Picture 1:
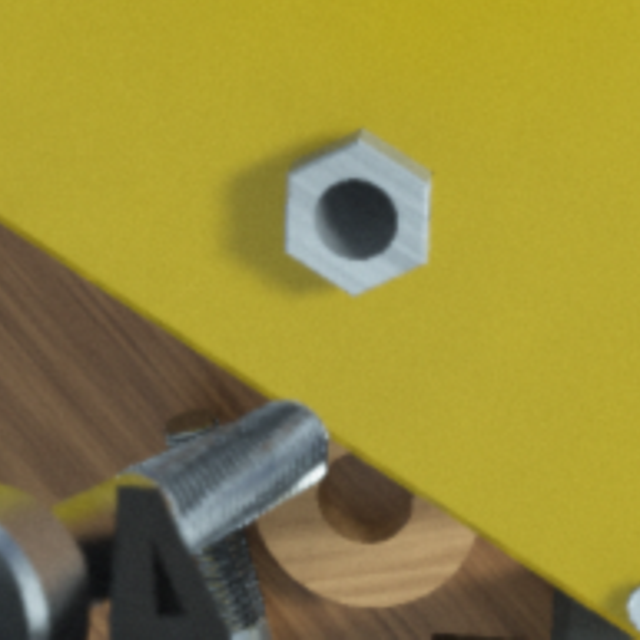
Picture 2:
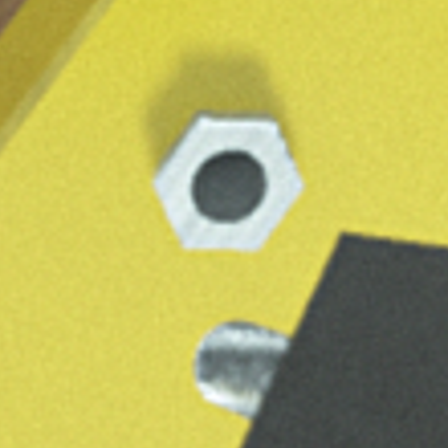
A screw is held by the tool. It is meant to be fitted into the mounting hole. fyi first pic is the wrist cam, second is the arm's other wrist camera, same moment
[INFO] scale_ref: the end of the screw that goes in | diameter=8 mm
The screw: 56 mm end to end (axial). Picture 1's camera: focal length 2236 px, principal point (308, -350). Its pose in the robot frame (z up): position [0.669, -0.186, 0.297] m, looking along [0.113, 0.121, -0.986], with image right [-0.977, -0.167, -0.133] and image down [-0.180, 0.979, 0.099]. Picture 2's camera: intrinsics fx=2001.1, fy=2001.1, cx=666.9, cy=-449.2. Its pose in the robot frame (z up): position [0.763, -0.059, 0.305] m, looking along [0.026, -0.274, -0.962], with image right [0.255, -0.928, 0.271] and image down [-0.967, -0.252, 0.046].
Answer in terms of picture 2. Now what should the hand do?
Swing the screw's back end 15 degrees left and 14 degrees away from the camera, pivoting on its leading end. Move the screw 2.5 mm right and 0.8 mm away from the camera. Then guide it straight in.
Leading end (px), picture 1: (291, 443)
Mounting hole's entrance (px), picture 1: (355, 219)
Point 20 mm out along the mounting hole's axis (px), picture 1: (333, 288)
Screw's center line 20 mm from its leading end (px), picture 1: (187, 497)
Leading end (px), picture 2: (232, 361)
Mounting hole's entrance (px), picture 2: (229, 186)
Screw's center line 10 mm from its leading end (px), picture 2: (262, 374)
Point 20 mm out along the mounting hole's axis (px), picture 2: (239, 249)
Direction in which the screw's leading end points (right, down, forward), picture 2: [-0.47, 0.22, 0.85]
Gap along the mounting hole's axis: 49.3 mm
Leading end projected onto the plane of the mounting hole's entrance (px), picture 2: (207, 185)
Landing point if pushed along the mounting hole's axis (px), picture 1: (353, 243)

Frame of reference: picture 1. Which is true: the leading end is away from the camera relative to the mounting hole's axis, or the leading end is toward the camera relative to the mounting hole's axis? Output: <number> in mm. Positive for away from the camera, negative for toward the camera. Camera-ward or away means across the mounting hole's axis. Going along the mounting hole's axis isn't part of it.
+2.6

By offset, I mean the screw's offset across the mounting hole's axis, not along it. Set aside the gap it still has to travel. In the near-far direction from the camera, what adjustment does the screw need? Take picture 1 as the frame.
Move it nearer the camera.

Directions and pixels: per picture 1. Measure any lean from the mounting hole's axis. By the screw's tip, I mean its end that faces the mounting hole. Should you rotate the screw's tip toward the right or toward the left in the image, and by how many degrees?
Toward the left, 19°

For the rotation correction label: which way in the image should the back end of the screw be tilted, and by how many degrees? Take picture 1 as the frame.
Right, 19°
